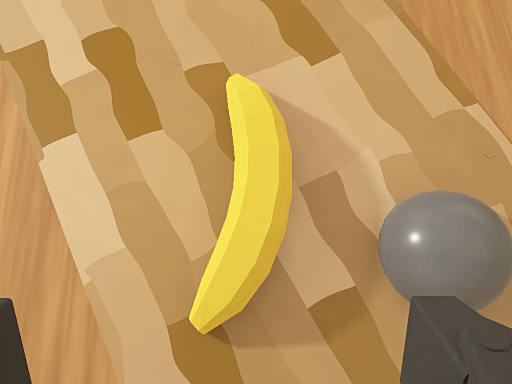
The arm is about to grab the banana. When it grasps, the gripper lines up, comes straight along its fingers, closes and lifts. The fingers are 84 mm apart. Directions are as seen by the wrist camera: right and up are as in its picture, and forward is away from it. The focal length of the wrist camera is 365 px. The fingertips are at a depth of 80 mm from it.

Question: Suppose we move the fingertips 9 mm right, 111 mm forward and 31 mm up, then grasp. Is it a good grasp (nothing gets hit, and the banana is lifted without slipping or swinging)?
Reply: Yes
